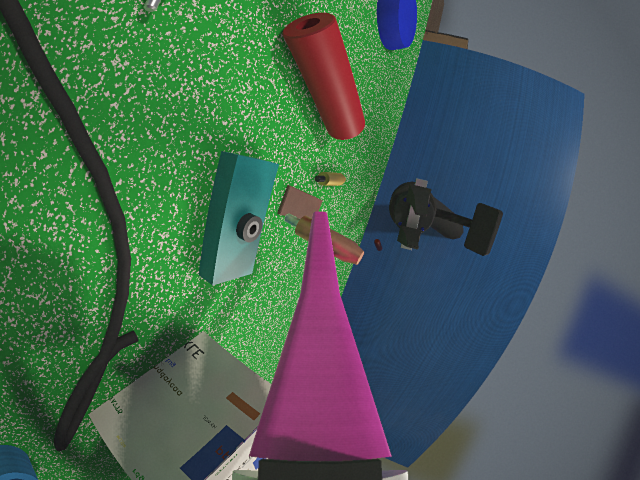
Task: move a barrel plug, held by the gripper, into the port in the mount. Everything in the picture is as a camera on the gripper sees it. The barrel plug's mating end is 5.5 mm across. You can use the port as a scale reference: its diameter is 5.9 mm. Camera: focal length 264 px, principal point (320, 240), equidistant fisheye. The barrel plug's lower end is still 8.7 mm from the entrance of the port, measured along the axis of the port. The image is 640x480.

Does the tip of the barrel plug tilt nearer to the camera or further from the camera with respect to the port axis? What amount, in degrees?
nearer, 5°

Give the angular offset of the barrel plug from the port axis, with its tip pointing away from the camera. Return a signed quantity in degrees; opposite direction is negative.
-5

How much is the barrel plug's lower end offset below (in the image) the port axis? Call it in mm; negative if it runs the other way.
-14.3

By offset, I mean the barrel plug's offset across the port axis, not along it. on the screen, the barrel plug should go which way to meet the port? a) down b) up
a

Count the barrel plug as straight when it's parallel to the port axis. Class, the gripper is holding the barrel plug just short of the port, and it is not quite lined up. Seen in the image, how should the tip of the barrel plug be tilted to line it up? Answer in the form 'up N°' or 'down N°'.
down 5°

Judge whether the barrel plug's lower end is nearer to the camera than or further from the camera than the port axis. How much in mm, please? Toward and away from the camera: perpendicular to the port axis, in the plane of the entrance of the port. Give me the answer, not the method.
further, 13.0 mm

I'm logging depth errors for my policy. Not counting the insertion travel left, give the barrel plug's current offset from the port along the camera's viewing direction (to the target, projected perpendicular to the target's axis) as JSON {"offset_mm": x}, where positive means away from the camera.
{"offset_mm": 13.0}
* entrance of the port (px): (253, 229)
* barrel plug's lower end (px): (286, 216)
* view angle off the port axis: 52°
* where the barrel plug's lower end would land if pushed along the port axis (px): (275, 212)
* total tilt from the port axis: 8°
